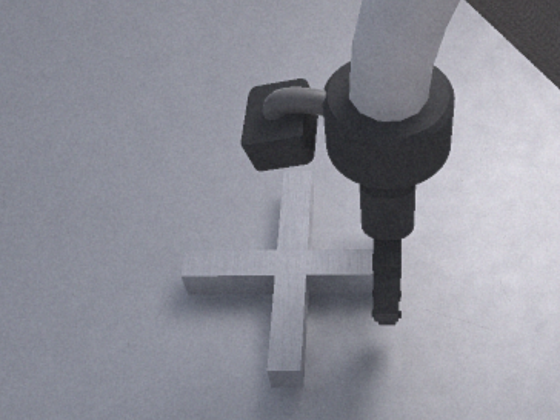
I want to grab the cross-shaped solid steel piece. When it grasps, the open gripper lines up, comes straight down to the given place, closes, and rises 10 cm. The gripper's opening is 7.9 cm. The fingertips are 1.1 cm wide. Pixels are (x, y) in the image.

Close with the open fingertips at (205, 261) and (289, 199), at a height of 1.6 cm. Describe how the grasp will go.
A finger hits the cross-shaped solid steel piece on the way in.
